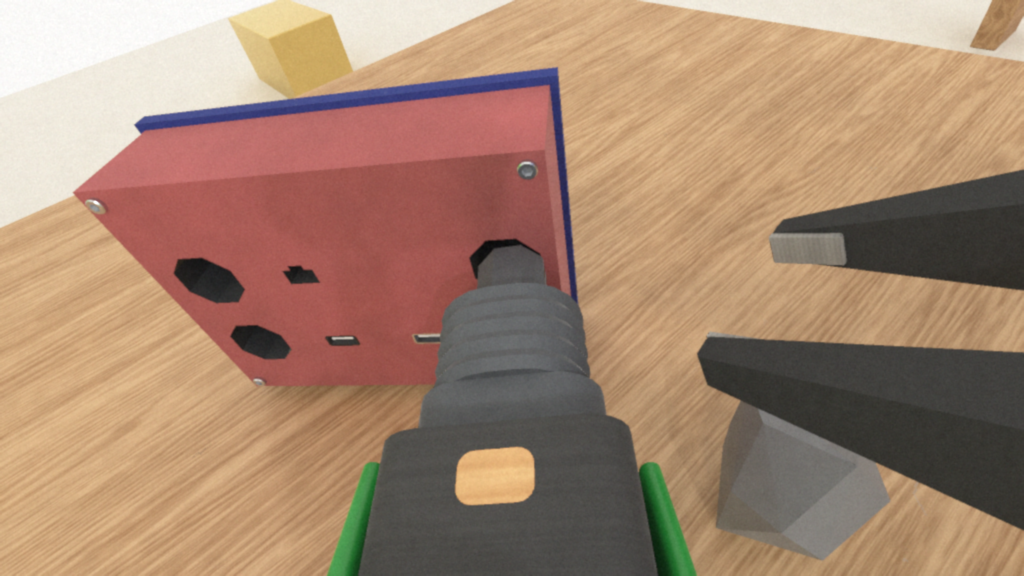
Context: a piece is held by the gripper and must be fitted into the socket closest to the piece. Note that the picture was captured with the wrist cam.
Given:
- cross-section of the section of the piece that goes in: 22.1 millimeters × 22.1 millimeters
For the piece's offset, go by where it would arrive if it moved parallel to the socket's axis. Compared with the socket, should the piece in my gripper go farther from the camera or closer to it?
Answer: It should go farther from the camera.

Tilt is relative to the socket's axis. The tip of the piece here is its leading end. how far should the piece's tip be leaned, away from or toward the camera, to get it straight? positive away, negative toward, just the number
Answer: -2°

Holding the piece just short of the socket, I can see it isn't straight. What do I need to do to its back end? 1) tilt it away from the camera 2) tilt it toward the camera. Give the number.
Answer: 1

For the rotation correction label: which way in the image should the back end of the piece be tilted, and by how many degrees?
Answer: Left, 5°

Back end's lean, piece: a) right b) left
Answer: a

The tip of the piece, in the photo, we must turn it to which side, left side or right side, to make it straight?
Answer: right

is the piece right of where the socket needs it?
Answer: yes
